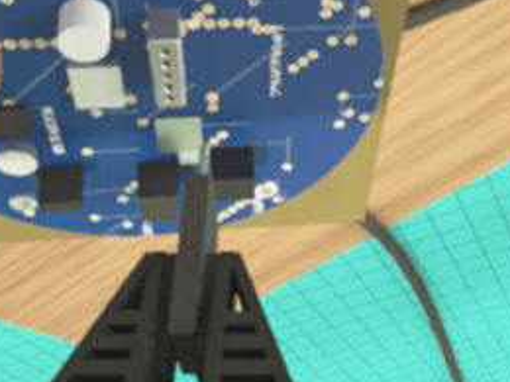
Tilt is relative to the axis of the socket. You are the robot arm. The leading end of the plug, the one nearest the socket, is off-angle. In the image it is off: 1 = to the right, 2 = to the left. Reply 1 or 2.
1

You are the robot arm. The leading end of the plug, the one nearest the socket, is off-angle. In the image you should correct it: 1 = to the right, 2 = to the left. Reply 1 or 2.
2

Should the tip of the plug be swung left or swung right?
It should be swung left.

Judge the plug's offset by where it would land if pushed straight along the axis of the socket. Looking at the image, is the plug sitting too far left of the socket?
No

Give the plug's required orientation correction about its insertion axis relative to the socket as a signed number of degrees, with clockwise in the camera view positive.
4°

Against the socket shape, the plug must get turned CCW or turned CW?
CW

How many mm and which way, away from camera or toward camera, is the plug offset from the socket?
11.0 mm away from the camera.

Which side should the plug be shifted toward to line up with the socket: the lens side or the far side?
the lens side

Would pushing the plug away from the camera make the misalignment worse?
Yes
